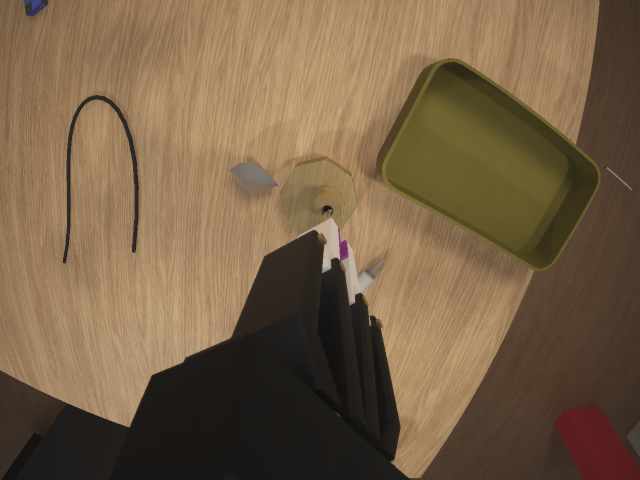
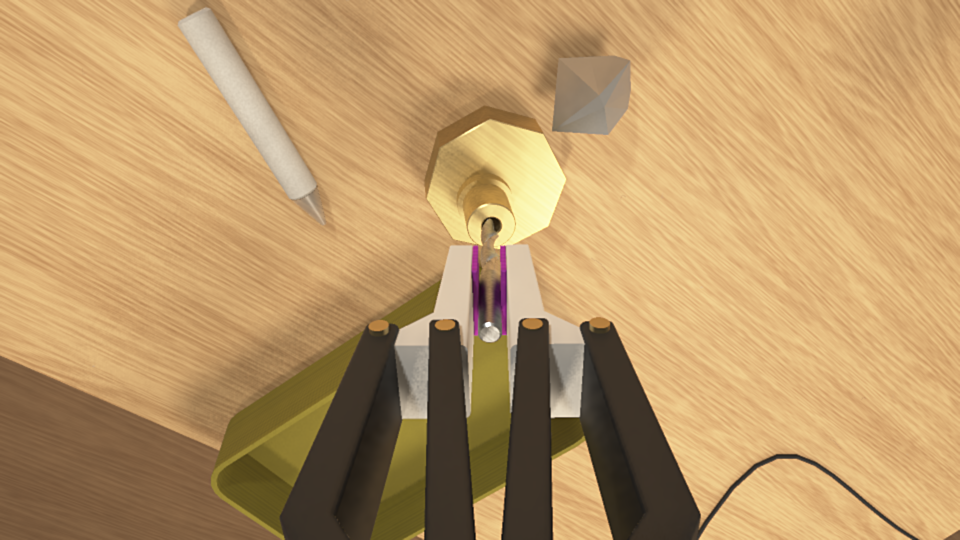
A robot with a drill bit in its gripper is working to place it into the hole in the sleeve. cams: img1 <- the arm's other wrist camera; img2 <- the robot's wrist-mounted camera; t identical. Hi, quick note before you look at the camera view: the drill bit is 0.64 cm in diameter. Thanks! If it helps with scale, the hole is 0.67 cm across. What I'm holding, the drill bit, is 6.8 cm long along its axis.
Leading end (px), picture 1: [327, 212]
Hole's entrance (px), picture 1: [327, 211]
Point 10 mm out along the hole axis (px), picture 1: [326, 215]
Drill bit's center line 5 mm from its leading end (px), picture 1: [327, 215]
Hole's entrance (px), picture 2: [491, 226]
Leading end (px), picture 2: [489, 226]
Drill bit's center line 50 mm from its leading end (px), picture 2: [489, 298]
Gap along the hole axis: 0 mm
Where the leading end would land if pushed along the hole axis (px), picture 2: [489, 226]
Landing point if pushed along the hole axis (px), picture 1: [327, 211]

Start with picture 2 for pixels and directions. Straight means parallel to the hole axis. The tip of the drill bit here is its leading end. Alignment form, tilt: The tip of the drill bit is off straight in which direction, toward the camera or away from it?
The tip is off straight by 4.2° away from the camera.

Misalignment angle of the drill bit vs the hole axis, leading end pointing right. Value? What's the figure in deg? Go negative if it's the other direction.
6.1

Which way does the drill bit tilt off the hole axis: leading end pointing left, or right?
Right

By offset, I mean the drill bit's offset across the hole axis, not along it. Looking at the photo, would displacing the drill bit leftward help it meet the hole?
No

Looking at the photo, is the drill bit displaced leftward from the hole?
Yes
